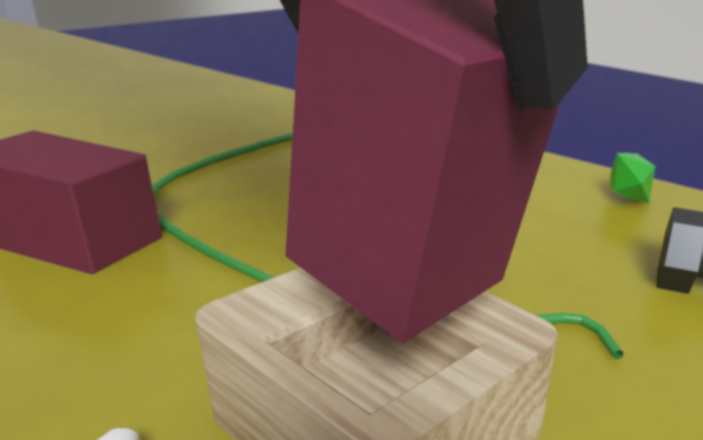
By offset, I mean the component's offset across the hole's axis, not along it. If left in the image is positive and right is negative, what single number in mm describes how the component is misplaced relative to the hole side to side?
-6 mm
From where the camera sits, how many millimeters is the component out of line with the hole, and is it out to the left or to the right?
6 mm, to the right
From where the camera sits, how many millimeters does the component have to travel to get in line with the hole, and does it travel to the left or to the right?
6 mm, to the left
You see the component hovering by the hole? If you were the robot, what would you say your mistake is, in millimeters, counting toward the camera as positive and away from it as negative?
+2 mm
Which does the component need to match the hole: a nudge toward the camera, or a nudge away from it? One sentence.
It needs a nudge away from the camera.
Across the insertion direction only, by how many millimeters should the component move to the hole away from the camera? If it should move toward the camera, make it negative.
+2 mm
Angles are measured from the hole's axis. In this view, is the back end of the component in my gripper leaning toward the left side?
No
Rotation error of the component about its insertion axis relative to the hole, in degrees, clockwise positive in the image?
-4
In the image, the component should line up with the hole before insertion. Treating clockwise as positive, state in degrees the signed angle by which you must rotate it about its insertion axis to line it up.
+4°
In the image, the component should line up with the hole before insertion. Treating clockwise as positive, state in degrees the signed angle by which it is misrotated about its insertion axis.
-4°
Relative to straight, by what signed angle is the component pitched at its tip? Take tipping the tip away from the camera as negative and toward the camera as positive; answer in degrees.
-8°
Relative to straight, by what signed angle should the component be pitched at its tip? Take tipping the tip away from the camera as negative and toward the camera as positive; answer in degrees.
+8°
